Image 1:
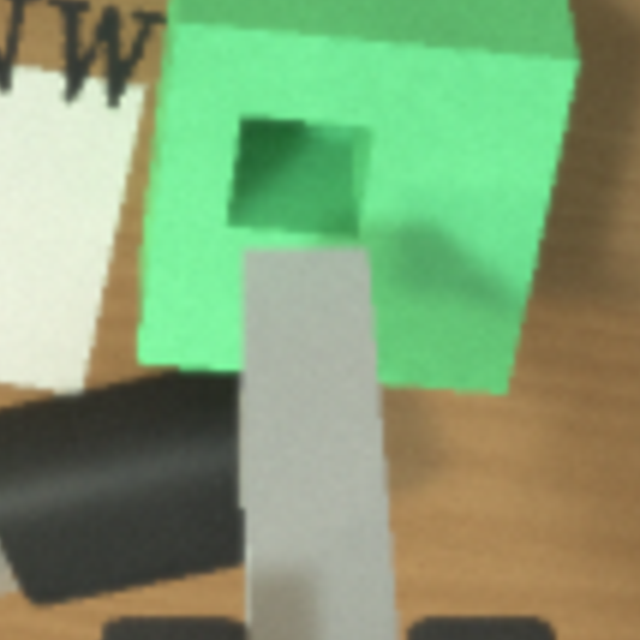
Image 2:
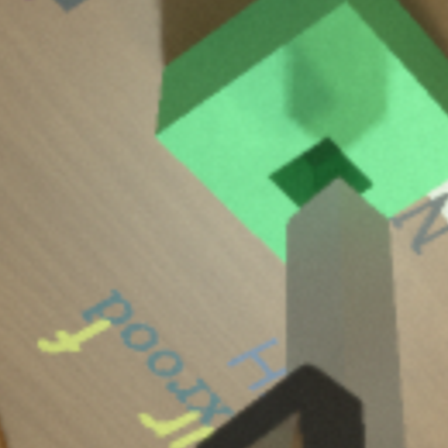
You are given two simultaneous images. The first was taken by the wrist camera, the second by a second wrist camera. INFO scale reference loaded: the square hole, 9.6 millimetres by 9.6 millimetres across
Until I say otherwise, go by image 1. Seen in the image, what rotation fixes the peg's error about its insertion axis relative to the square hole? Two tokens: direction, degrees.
clockwise 6.4

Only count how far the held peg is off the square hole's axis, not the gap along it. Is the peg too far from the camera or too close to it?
Too far from the camera, by 3 mm.
